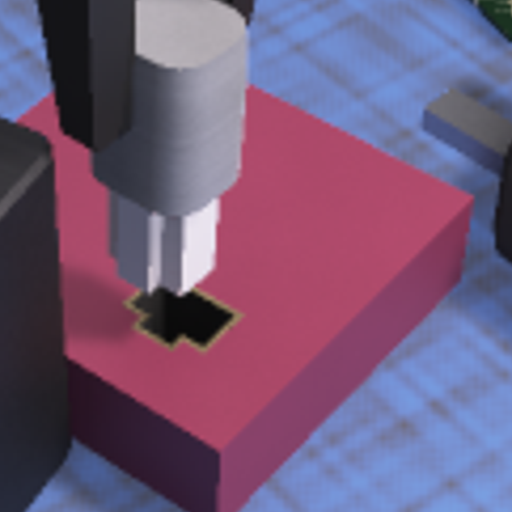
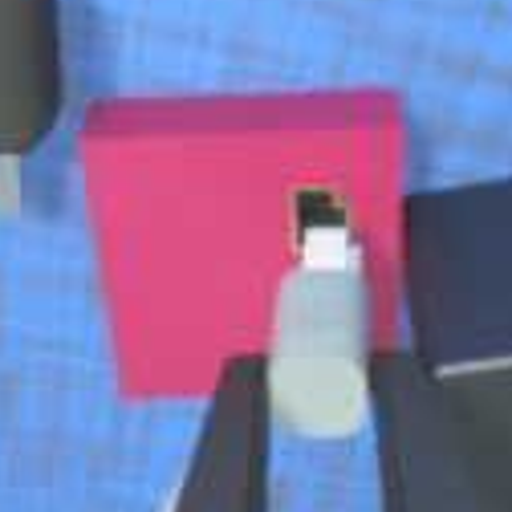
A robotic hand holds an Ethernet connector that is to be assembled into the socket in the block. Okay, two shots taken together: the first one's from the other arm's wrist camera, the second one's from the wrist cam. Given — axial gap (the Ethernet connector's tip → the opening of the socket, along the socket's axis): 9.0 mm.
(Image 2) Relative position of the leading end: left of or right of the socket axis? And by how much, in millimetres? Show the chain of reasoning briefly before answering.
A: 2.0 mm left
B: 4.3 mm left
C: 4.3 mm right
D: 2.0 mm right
Leading end at [327, 256], socket at [314, 219]
Gap along the axis ≈ 9.0 mm
Pushed straight in, it lands at [326, 229]
Its miss has a component of 11.1 px right
Scale that way ≈ 5.6 px/mm
Offset = 11.1 / 5.6 = 2.0 mm
Answer: D
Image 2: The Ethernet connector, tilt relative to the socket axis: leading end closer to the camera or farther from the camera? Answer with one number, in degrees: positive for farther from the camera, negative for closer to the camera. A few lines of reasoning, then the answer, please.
Leading end at [327, 256]
30 mm back along its center line: [319, 367]
If it were straight, that would be at [333, 366]
The difference has a component of 0.7 px farther from the camera
At about 5.25 px/mm, that's 0.7 / 5.25 = 0.1 mm
Its back end leans asin(0.1 / 30) = 0° that way
Answer: 0
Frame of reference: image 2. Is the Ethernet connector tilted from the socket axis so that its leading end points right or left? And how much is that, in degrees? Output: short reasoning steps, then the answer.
Leading end at [327, 256]
30 mm back along its center line: [319, 367]
If it were straight, that would be at [333, 366]
The difference has a component of 13.8 px left
At about 6.74 px/mm, that's 13.8 / 6.74 = 2.0 mm
Its back end leans asin(2.0 / 30) = 4° that way, so its leading end points right
Answer: right, 4 deg
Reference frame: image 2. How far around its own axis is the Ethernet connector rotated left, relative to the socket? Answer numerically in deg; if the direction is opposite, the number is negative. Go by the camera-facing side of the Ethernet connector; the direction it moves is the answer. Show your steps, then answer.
Across its leading end, its midline runs from [302, 256] to [353, 256]
Matched to the socket, that would run from [302, 256] to [353, 256]
So it's rolled about 0°
Answer: 0
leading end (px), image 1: [160, 263]
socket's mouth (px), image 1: [182, 310]
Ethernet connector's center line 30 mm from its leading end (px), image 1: [169, 70]
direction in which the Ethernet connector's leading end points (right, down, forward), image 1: [0.00, 0.72, 0.69]
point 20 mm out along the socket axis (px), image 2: [316, 283]
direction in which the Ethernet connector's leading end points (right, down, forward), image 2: [0.09, -0.56, 0.83]
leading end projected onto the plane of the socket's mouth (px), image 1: [160, 311]
